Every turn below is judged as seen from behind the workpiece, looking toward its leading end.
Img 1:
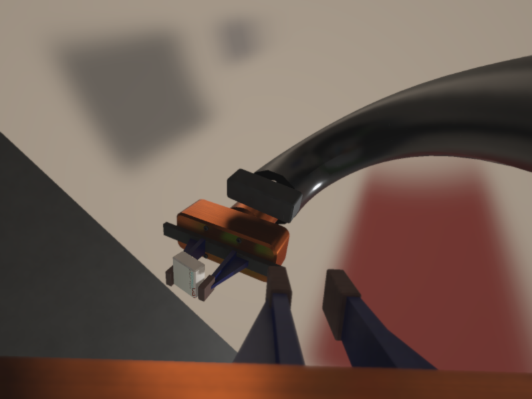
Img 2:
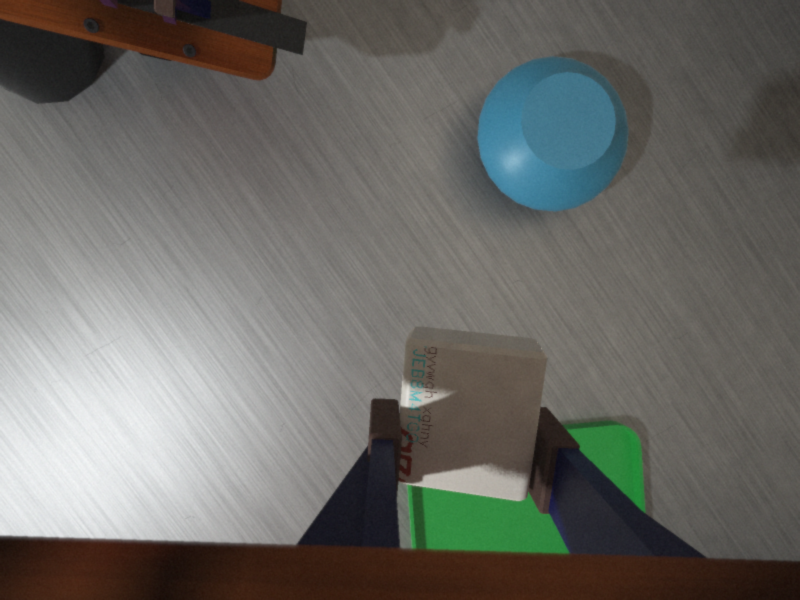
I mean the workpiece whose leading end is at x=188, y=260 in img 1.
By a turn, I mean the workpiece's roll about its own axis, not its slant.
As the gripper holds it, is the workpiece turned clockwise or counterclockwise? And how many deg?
Counterclockwise, 10°
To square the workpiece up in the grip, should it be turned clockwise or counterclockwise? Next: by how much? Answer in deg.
Clockwise, 10°
